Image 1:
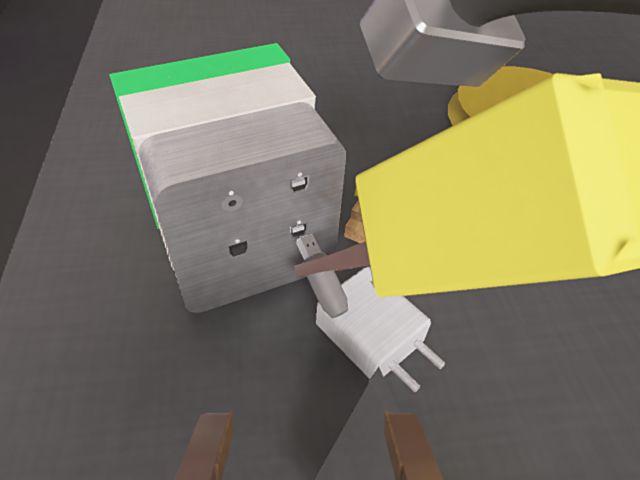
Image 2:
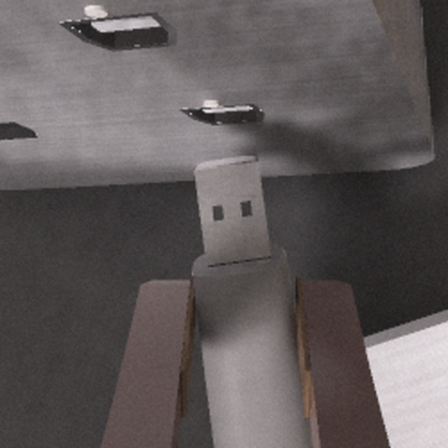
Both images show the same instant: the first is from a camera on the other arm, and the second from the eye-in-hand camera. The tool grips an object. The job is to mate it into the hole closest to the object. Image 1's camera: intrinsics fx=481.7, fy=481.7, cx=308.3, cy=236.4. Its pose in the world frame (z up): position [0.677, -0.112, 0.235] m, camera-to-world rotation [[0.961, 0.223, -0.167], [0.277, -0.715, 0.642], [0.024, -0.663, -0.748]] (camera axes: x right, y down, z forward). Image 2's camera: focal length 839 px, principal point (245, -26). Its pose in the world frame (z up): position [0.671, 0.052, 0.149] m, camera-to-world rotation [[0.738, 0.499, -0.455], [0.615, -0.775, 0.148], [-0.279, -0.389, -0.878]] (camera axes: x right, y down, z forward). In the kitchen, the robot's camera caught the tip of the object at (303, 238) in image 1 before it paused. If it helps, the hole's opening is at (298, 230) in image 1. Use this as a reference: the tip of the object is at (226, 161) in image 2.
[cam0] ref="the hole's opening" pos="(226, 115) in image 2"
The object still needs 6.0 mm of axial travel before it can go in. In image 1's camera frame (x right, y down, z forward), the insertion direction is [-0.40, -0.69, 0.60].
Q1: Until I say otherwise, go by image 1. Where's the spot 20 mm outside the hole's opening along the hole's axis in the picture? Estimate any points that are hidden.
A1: (314, 257)
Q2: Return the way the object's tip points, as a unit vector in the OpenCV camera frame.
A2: [-0.42, -0.85, 0.31]
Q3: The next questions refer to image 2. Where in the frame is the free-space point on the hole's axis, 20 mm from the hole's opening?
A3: (225, 276)
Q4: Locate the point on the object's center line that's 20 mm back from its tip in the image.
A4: (247, 321)
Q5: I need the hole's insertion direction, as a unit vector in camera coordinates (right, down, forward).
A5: [0.00, -0.91, 0.41]
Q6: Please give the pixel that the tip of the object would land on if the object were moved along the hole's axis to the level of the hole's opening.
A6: (226, 115)
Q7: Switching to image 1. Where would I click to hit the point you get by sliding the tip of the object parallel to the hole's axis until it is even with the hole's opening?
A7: (298, 230)
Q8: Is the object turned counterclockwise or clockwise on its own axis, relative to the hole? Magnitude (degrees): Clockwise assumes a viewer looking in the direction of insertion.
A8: 16° clockwise
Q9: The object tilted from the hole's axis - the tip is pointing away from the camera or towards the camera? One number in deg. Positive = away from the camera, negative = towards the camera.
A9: -19
